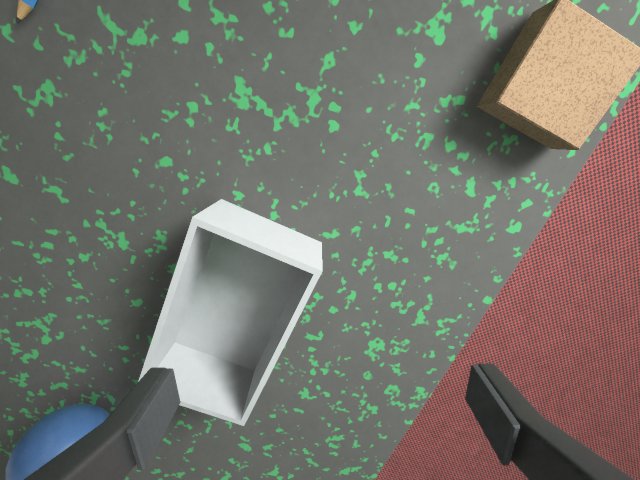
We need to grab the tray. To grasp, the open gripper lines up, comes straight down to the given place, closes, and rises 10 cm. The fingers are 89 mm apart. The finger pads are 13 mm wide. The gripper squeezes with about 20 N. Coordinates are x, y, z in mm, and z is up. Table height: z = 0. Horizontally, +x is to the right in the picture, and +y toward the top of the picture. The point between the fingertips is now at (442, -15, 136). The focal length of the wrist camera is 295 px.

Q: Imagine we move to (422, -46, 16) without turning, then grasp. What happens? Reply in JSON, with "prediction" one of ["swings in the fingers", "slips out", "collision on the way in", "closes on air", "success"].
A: {"prediction": "success"}

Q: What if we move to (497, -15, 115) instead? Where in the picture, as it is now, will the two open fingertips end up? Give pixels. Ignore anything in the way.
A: (351, 340) and (589, 337)

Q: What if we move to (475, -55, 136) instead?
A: (289, 474) and (543, 471)
